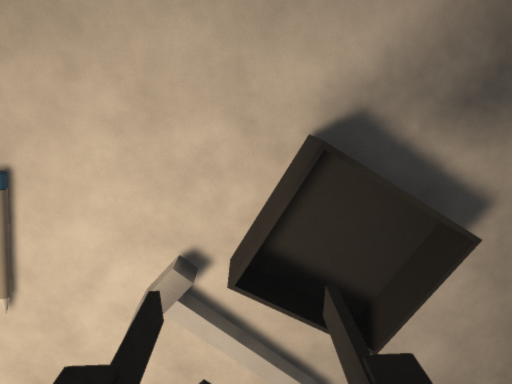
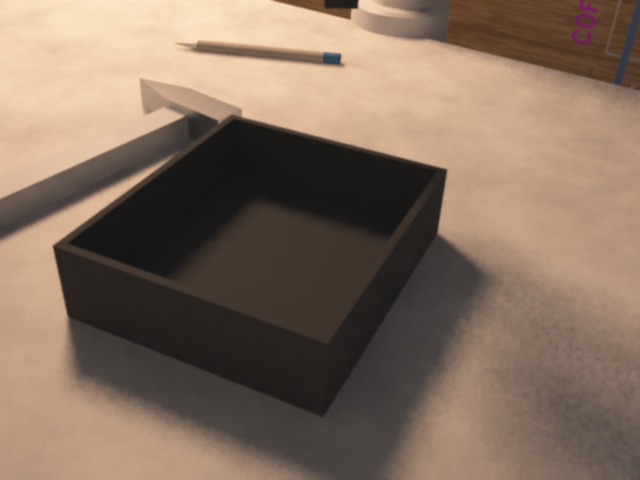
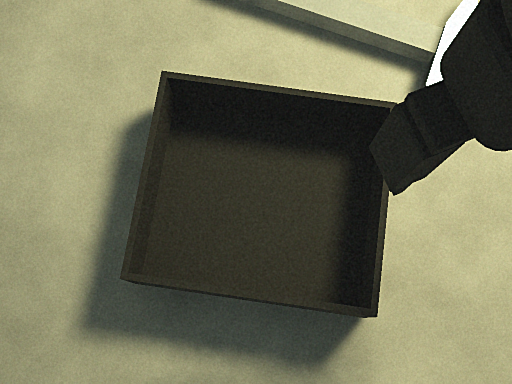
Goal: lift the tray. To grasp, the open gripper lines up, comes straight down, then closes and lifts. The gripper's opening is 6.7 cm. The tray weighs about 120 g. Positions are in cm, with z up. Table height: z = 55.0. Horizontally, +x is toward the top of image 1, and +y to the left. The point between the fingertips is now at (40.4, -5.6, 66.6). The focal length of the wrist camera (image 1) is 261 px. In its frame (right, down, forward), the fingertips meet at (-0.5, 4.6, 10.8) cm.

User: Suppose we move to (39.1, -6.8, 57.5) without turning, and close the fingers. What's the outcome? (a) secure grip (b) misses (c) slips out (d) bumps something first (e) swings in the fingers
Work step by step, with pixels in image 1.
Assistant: Open fingertips: (216, 232) and (304, 230)
Their height above the table: 2.5 cm
Way in: clear.
The fingers overlap it by 1.4 cm from their tips.
Width at the pads: 1.3 cm
Once gripped, the pads press on it head-on.
Weight: about 120 g
Center of mass: (341, 246), 7.2 cm horizontally from the middle of where it's gripped
The pads can hold that.
Answer: a
